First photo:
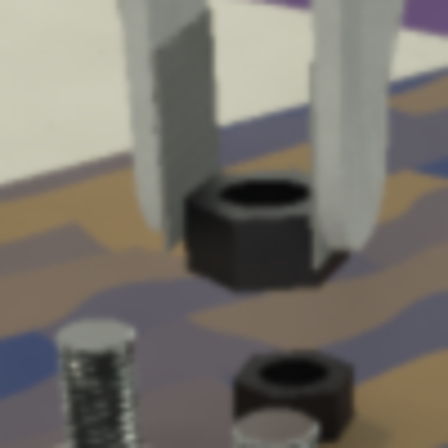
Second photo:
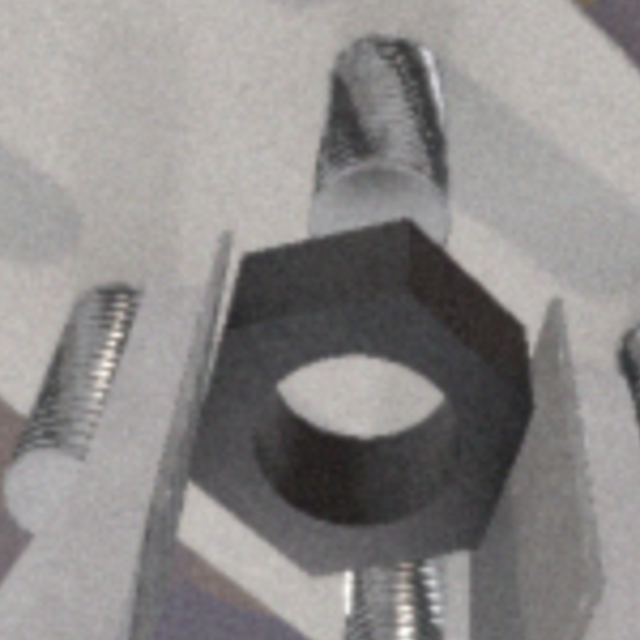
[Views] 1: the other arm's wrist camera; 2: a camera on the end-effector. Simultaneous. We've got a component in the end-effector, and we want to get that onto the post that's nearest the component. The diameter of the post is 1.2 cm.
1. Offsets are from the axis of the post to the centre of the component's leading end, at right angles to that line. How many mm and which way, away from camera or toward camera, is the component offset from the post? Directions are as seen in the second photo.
1.8 mm toward the camera.
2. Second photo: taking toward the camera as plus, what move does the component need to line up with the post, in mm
-1.8 mm
